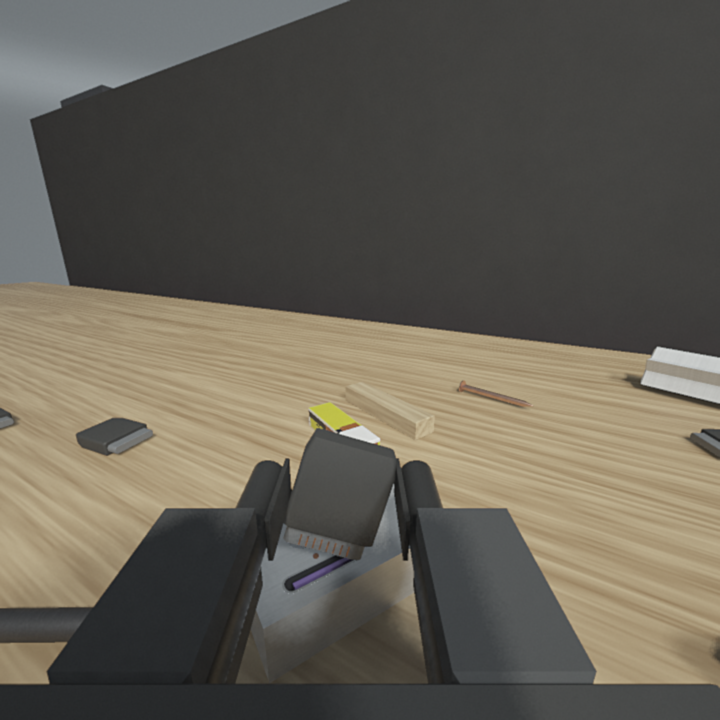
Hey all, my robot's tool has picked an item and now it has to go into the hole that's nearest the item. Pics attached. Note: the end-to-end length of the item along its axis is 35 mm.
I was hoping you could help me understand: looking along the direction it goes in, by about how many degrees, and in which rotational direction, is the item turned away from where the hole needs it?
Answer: 32.2° clockwise

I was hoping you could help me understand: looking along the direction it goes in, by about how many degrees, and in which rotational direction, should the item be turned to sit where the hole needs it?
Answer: 32.2° counterclockwise

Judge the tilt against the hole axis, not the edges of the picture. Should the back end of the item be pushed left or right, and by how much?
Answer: Left, 18.0°

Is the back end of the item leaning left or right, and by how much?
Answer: Right, 18.0°

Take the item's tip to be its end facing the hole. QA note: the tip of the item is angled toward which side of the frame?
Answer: Left

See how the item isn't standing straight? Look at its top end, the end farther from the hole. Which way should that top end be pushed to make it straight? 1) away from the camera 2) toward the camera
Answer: 2

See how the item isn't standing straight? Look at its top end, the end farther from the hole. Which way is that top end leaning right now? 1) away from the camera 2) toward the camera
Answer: 1
